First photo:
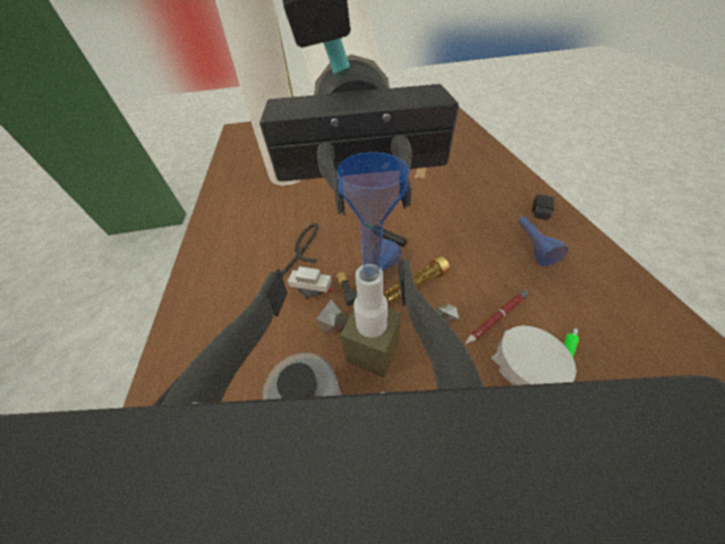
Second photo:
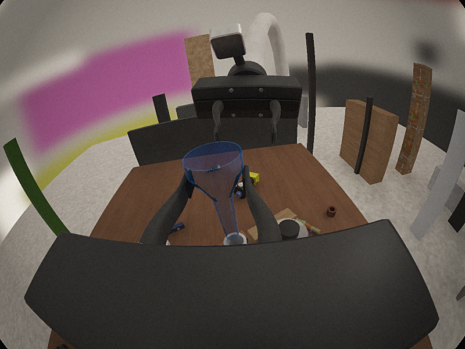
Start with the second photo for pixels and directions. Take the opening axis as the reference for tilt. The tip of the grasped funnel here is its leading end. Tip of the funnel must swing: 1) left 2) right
1
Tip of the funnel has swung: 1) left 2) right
2
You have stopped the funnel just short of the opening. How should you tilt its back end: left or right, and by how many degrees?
Right, 2°
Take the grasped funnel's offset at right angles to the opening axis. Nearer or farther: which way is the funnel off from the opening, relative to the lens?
Farther
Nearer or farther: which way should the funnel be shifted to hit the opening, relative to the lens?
Nearer
